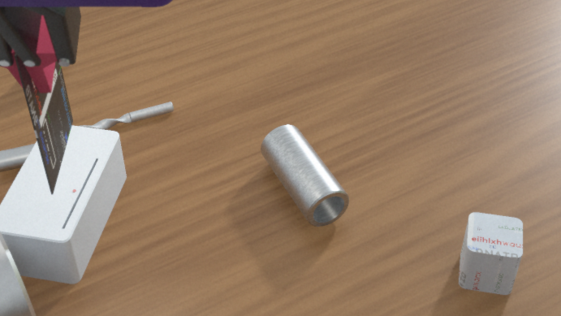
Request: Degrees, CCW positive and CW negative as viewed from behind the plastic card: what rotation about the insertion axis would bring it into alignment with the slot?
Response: -10°
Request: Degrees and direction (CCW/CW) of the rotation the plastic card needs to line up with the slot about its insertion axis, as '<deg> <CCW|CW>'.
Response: 10 CW
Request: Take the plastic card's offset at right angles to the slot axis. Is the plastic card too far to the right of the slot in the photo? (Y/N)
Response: N
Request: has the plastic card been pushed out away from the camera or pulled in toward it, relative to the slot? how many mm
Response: pulled in toward the camera, 8.6 mm
